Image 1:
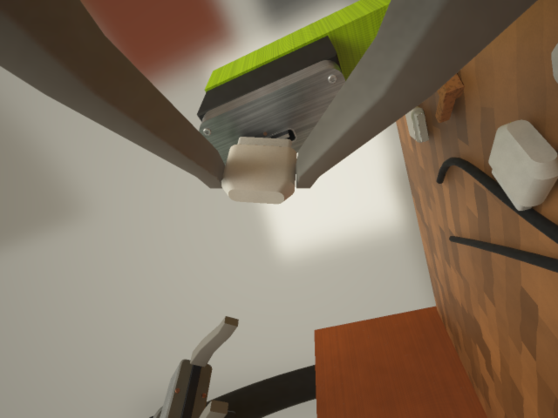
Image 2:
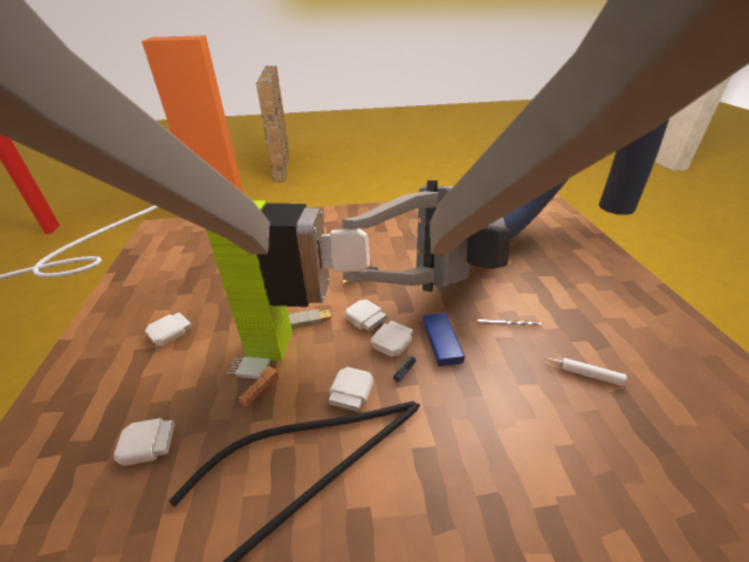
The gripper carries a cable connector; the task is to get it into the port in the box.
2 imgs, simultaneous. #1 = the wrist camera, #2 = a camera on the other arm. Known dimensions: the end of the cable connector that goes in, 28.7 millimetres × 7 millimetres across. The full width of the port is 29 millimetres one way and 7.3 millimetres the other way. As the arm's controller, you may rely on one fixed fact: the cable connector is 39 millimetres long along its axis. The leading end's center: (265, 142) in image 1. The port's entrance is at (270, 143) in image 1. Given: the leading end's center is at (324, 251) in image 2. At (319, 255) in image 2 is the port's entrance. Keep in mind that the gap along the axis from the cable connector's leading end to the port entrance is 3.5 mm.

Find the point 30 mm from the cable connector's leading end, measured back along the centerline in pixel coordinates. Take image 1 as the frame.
(258, 183)

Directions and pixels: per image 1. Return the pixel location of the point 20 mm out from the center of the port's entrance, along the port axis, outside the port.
(269, 163)

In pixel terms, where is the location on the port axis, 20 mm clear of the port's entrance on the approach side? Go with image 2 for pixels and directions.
(342, 255)

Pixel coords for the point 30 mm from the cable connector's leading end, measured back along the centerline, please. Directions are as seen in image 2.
(357, 250)

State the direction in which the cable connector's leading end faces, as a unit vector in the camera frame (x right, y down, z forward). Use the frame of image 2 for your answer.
[-0.96, 0.01, 0.27]

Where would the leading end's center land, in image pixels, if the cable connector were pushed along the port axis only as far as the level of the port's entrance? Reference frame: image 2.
(319, 251)

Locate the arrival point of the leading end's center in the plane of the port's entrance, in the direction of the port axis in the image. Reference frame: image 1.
(265, 139)

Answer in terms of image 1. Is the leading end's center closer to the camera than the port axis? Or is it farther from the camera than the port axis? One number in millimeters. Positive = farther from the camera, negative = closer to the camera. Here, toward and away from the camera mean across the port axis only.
-2

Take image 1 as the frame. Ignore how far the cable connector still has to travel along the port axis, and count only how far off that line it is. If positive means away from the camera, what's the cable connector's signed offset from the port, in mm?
-2 mm

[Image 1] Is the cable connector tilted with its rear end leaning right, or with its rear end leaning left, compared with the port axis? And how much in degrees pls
Left, 5°

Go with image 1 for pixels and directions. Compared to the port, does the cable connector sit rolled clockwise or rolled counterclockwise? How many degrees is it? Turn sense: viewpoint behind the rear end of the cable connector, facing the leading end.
Clockwise, 23°

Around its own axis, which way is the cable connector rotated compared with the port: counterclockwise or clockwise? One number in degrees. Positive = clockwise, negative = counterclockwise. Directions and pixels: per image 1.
23

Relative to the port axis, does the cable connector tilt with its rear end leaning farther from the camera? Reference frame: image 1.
Yes

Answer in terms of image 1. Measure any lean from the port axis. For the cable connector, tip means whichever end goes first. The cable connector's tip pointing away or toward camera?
toward

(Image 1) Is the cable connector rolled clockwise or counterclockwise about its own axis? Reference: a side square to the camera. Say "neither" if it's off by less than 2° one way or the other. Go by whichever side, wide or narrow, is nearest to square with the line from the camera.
Counterclockwise

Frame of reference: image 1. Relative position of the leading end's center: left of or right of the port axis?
Left

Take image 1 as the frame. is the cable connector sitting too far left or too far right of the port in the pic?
too far left

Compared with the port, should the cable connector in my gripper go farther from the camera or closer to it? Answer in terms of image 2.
It should go closer to the camera.
